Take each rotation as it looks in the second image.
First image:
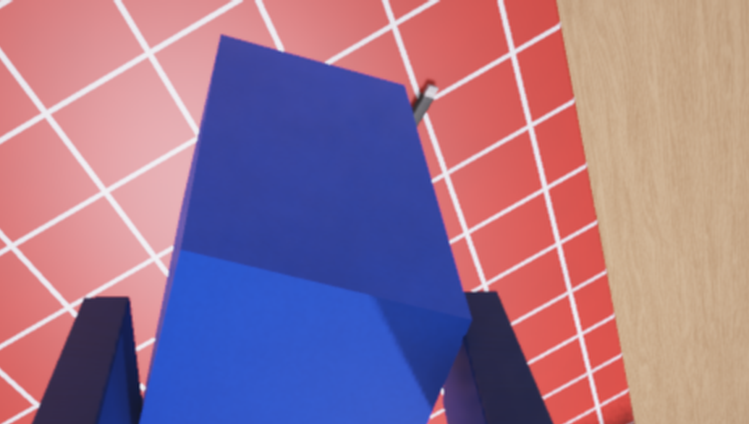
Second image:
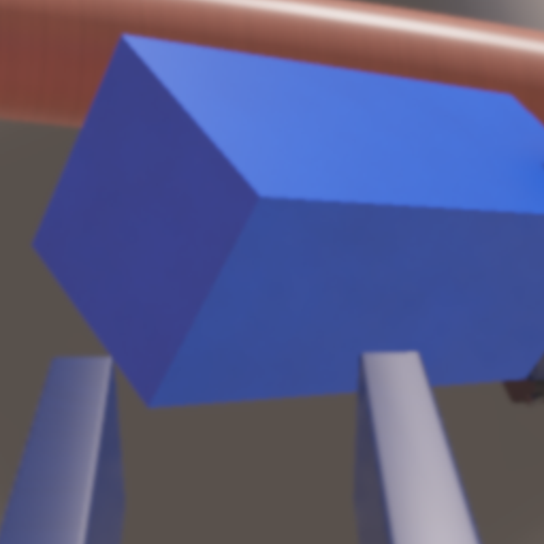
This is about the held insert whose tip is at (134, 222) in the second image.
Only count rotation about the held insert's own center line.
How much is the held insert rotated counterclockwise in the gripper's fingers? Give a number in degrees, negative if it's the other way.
+16
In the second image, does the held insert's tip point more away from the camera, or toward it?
toward
